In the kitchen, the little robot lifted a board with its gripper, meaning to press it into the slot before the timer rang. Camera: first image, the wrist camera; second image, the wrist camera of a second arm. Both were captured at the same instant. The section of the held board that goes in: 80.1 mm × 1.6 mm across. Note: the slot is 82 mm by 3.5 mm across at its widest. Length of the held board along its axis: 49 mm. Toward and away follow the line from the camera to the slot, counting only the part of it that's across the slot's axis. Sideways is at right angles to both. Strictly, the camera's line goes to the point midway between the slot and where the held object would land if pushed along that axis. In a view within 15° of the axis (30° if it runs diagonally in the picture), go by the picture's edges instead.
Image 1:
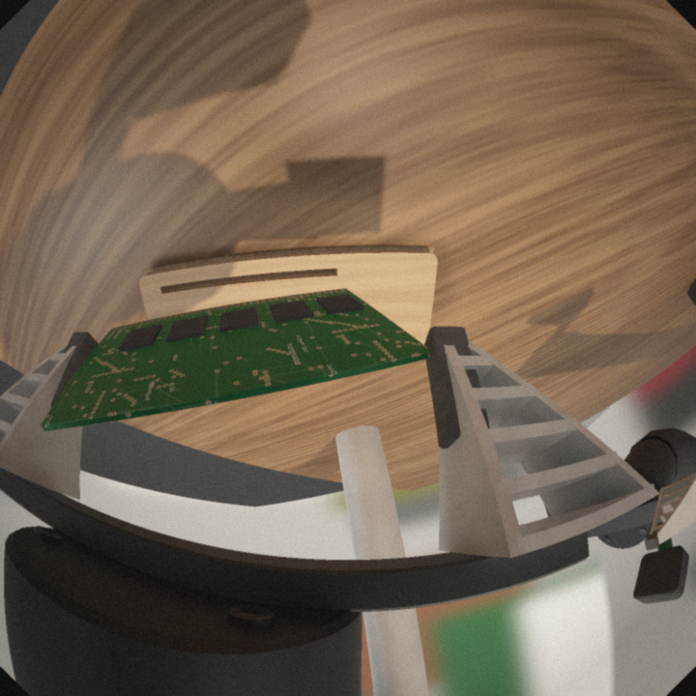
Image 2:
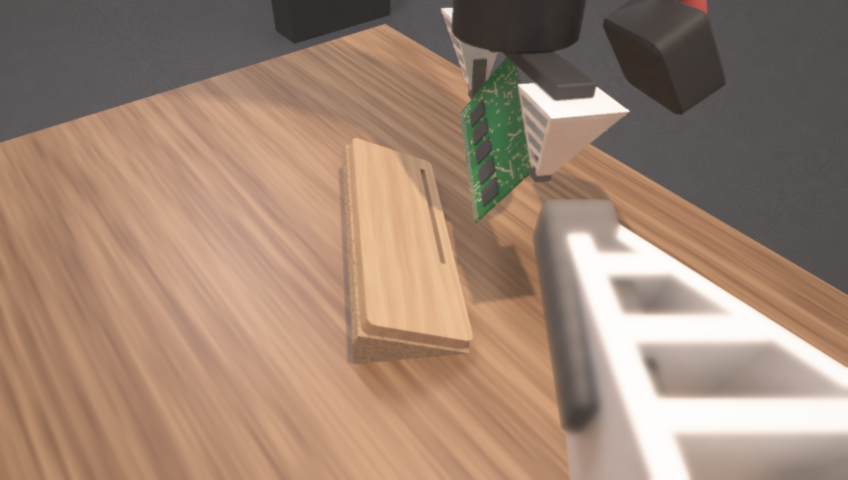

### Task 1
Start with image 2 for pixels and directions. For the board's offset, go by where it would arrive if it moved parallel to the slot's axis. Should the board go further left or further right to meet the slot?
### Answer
left
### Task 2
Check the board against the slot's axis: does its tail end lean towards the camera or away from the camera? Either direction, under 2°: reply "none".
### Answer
towards
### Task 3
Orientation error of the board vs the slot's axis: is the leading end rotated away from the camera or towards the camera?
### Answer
away
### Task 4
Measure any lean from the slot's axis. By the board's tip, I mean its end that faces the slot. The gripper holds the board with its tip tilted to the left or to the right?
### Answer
The tip is tilted to the left.
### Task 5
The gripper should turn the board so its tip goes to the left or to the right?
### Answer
So the tip goes to the right.
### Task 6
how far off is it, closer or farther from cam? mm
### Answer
farther, 1.0 mm
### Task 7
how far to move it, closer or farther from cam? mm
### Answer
closer, 1.0 mm
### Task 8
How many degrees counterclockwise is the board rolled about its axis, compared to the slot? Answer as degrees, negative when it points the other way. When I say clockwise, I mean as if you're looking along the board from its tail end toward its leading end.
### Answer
0
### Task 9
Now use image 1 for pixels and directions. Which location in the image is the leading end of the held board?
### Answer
[225, 307]
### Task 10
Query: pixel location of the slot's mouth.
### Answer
[244, 279]
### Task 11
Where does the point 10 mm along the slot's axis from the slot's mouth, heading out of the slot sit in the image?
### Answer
[240, 285]
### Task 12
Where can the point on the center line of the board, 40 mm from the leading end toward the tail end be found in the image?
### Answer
[223, 370]
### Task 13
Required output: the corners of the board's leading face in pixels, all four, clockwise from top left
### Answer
[116, 326], [340, 288], [340, 293], [118, 331]
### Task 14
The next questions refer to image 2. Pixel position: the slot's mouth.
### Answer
[431, 212]
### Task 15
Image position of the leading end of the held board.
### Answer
[467, 164]
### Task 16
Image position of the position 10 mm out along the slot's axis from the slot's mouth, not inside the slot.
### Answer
[439, 200]
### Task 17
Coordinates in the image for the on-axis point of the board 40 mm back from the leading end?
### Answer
[512, 115]
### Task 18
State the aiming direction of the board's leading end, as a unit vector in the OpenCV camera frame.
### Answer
[-0.50, 0.50, 0.70]
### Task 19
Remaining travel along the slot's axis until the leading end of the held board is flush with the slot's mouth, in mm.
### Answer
39.0 mm
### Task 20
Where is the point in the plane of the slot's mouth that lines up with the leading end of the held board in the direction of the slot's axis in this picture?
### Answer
[434, 212]
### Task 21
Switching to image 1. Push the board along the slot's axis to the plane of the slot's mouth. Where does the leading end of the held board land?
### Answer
[243, 275]
